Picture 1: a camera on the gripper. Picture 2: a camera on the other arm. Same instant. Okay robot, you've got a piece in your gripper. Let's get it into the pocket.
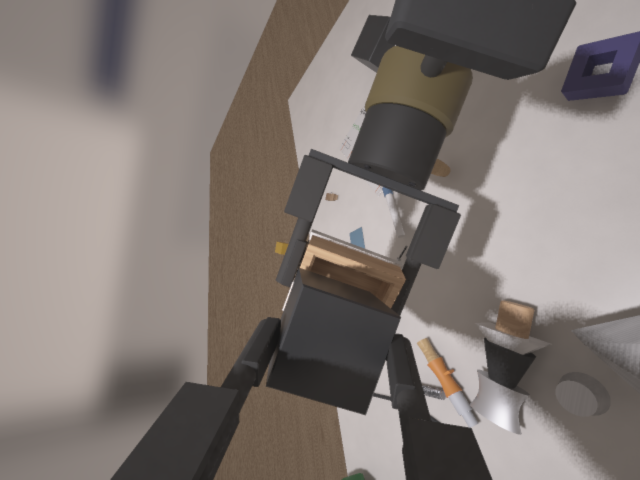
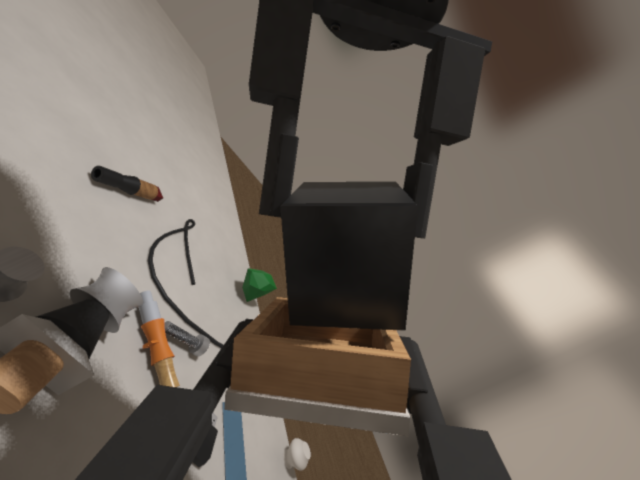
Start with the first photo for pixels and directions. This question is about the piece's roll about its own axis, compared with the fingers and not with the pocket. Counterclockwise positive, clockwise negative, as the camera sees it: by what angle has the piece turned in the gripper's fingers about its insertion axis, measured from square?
-15°
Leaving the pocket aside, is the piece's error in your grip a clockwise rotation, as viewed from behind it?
Yes
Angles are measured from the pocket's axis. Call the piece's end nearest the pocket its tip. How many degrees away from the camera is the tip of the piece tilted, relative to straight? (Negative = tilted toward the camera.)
17°
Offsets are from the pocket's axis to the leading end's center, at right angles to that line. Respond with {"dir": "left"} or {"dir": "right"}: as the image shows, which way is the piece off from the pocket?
{"dir": "left"}
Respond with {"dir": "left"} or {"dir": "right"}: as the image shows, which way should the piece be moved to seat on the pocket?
{"dir": "right"}
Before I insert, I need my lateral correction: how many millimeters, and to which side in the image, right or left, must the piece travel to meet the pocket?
11.6 mm, right
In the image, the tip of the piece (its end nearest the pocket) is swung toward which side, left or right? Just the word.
left
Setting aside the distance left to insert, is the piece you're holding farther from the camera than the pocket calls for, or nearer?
Farther
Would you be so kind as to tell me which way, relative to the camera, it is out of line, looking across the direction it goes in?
Away from the camera
